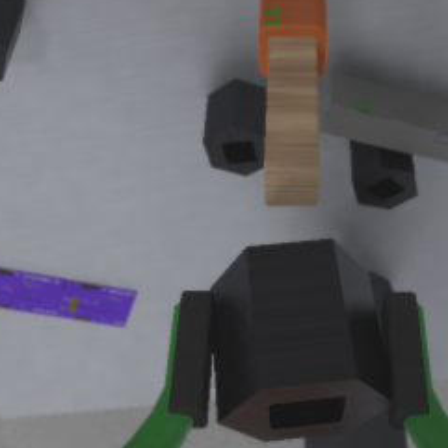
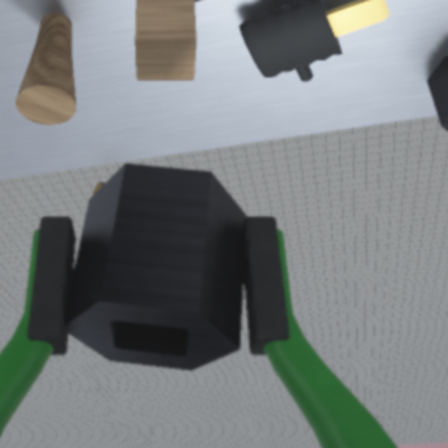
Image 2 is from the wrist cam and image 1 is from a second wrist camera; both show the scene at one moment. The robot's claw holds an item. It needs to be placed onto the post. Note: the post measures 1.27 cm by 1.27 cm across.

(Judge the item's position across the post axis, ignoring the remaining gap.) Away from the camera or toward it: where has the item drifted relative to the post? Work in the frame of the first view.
Toward it
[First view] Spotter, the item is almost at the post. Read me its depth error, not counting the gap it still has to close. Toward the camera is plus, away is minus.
+10.0 mm
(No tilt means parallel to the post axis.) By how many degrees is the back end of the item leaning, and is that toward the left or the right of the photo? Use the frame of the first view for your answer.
6.9°, toward the right.
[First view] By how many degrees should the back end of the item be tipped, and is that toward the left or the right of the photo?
6.9°, toward the left.
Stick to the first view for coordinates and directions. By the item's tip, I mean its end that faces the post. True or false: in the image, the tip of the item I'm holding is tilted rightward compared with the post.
False
